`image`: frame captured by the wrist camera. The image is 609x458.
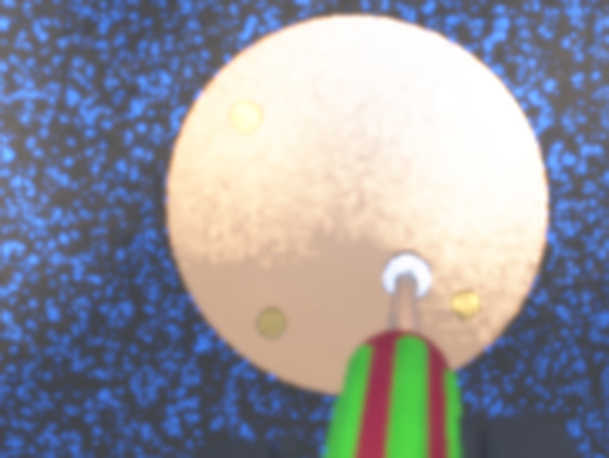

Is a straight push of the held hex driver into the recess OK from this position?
Yes. It's lined up and straight, so push it straight in.
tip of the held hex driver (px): [406, 281]
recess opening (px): [407, 278]
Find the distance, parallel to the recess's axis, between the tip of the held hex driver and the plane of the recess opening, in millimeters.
Hard to tell when looking along the axis: about 0 to 23 mm. A look from the side would settle it.
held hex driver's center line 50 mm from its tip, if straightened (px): [401, 342]
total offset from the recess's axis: 0.0 mm
